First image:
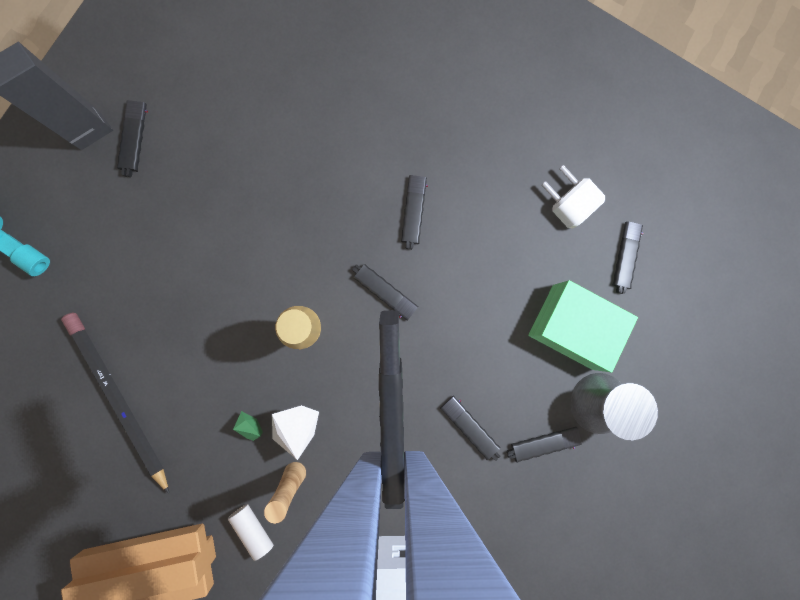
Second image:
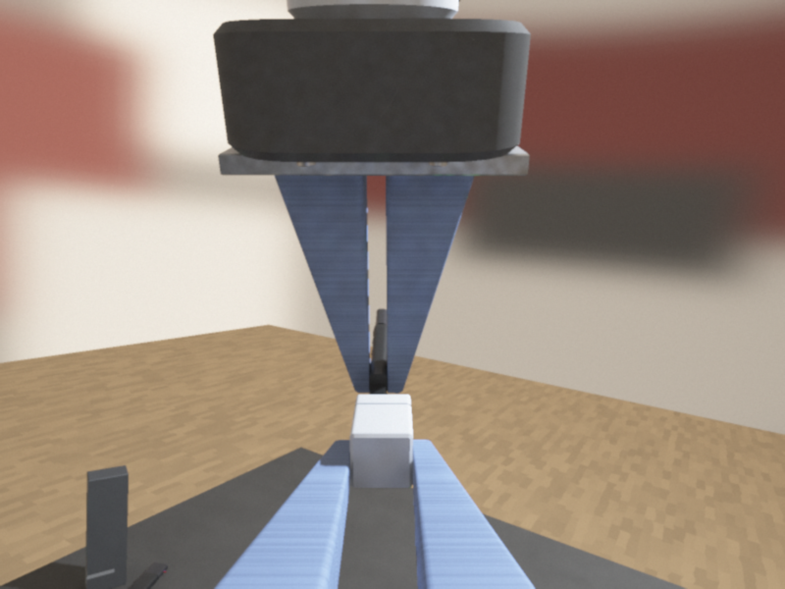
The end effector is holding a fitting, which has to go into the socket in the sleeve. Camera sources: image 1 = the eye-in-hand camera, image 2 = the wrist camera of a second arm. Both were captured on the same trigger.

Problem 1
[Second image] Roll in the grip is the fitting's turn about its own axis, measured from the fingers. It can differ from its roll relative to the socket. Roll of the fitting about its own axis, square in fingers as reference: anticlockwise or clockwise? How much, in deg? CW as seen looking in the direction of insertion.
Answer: 0 deg
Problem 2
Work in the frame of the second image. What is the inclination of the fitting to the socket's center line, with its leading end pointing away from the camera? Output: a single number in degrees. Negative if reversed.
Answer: 10
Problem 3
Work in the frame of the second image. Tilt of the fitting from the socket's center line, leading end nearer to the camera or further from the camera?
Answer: further
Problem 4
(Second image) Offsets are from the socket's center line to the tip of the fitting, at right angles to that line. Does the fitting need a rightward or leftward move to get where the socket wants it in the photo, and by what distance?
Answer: Rightward, 2.2 mm
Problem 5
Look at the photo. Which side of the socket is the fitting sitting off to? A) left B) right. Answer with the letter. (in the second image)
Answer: A
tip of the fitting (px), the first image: (394, 504)
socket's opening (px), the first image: (402, 551)
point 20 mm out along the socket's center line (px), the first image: (401, 483)
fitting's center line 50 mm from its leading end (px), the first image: (389, 336)
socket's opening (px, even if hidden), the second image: (383, 419)
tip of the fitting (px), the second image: (377, 399)
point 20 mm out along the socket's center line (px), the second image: (384, 391)
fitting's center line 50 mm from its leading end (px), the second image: (381, 328)
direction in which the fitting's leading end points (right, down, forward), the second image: [0.00, 0.42, -0.91]
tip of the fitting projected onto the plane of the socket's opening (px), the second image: (376, 419)
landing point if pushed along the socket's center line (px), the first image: (395, 551)
